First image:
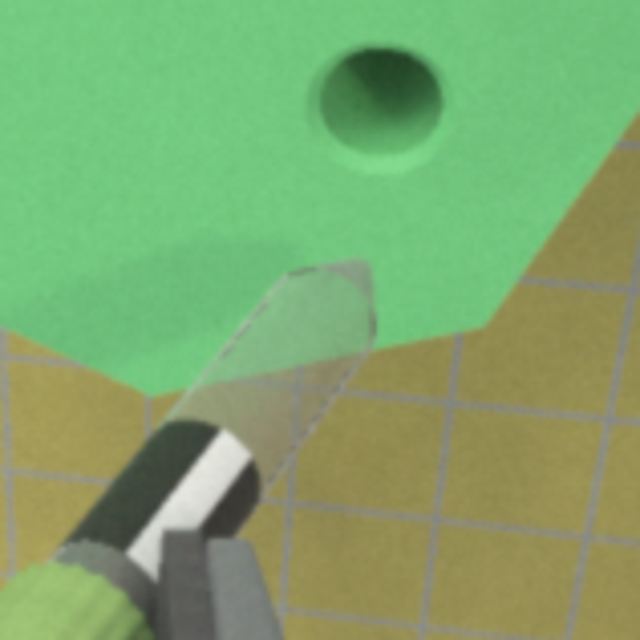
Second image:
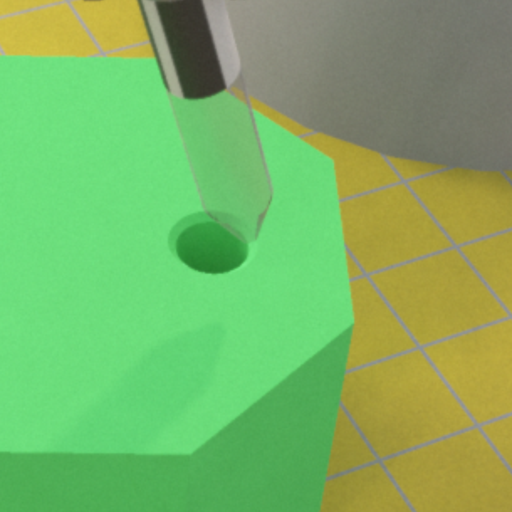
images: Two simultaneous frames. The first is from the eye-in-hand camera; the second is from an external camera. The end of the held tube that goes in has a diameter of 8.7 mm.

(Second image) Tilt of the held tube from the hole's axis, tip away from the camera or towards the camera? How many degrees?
6.9° away
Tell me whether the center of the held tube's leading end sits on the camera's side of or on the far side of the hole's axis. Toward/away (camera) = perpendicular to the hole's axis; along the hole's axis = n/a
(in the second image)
camera's side
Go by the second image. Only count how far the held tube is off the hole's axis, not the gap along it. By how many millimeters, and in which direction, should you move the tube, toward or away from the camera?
7.6 mm away from the camera
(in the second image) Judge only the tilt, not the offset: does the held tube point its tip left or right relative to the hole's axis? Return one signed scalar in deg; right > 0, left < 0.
14.5
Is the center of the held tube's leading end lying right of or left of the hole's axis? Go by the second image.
right
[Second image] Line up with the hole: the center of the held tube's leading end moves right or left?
left
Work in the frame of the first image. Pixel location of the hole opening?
(379, 109)
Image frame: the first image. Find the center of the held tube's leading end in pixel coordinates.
(359, 269)
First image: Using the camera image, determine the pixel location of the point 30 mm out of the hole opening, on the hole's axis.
(340, 328)
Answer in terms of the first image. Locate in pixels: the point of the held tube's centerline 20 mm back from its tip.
(256, 404)
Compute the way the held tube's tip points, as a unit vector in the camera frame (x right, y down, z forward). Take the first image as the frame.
[0.49, -0.55, 0.68]
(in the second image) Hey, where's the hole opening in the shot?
(212, 242)
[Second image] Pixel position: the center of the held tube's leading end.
(249, 236)
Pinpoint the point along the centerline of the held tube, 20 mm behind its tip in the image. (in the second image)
(217, 126)
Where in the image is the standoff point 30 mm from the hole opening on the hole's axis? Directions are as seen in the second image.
(229, 60)
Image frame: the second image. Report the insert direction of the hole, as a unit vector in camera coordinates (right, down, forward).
[-0.03, 0.69, 0.72]
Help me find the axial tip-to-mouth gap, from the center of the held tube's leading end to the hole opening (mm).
9.2
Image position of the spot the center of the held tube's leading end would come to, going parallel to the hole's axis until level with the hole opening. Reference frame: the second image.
(243, 288)
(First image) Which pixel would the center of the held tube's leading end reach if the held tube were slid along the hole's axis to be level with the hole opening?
(370, 207)
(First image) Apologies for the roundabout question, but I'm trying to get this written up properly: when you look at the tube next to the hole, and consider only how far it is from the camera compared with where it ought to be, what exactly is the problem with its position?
It's too far from the camera
